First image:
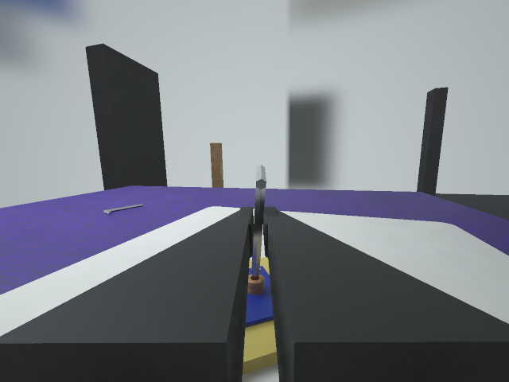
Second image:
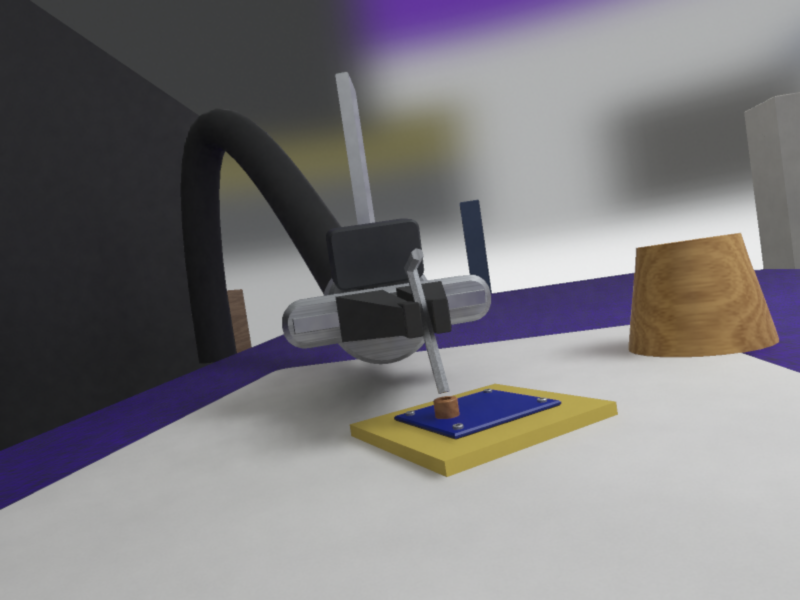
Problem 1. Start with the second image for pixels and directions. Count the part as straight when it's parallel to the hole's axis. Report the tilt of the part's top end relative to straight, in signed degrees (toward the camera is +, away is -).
-13.1°
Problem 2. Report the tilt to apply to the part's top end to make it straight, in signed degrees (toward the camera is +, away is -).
+13.1°
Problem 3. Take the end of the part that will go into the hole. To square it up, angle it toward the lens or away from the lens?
Away from the lens
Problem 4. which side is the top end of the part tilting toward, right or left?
left
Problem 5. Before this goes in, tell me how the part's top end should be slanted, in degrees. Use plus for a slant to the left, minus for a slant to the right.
-6.9°
